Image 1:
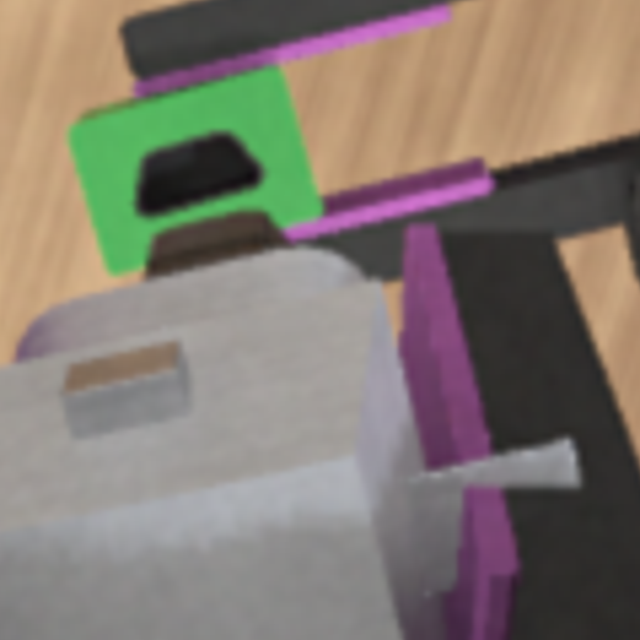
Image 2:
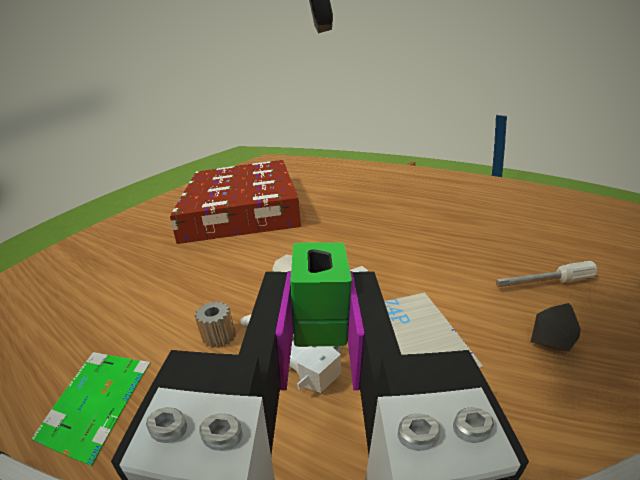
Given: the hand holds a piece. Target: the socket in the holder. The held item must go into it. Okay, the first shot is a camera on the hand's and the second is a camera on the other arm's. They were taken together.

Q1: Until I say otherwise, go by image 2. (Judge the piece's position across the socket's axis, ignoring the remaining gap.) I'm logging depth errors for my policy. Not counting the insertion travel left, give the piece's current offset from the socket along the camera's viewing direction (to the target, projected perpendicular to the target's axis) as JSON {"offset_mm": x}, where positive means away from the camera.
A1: {"offset_mm": -2.1}
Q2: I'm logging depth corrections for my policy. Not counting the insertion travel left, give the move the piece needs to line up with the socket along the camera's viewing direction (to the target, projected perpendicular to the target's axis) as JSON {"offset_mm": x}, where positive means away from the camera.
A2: {"offset_mm": 2.1}
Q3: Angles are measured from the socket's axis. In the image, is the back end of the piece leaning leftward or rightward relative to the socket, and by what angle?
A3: Leftward, 11°
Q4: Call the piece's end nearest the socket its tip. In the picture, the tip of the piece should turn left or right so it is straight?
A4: left
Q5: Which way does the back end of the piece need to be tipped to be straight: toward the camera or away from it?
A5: The back end needs to be tipped toward the camera.
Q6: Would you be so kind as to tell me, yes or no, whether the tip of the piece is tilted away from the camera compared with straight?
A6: No
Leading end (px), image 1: (216, 239)
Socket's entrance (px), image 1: (194, 172)
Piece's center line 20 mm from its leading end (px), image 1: (206, 354)
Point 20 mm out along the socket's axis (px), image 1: (193, 193)
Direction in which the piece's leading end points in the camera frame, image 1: [0.02, -0.24, 0.97]
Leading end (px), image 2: (325, 28)
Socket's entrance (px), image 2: (319, 260)
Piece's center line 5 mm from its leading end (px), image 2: (321, 9)
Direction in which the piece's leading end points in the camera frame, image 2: [0.19, 0.92, 0.35]
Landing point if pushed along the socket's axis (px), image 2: (323, 264)
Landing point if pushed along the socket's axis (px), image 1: (212, 157)
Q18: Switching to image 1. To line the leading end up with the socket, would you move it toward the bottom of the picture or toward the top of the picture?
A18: Down
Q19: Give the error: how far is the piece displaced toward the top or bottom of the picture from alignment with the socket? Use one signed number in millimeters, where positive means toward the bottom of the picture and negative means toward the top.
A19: -1.5 mm
